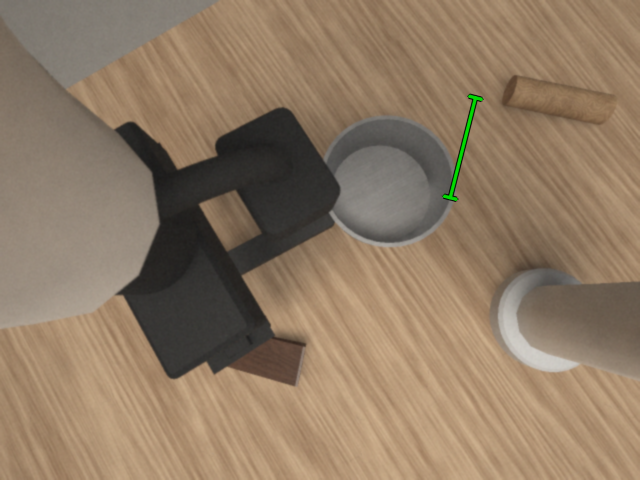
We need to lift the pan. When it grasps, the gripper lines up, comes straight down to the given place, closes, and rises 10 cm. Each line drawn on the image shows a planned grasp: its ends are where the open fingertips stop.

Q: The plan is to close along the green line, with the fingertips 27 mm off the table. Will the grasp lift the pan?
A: No.
